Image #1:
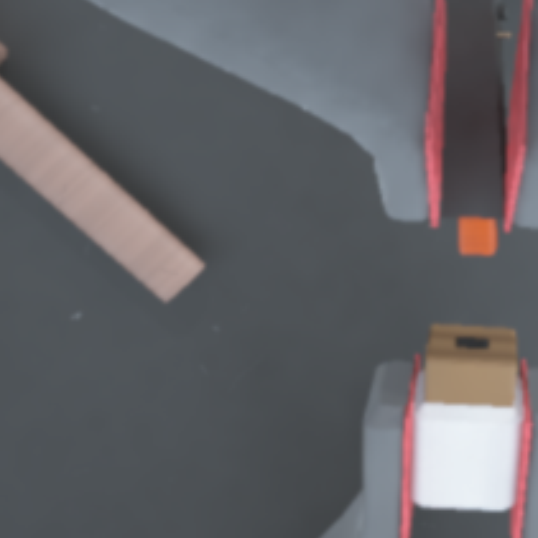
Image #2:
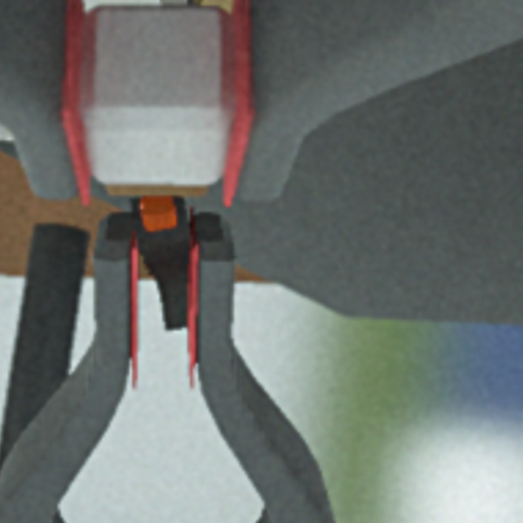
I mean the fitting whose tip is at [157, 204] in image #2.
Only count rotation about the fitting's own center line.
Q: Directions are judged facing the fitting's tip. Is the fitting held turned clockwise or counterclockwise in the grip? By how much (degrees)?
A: counterclockwise, 8°
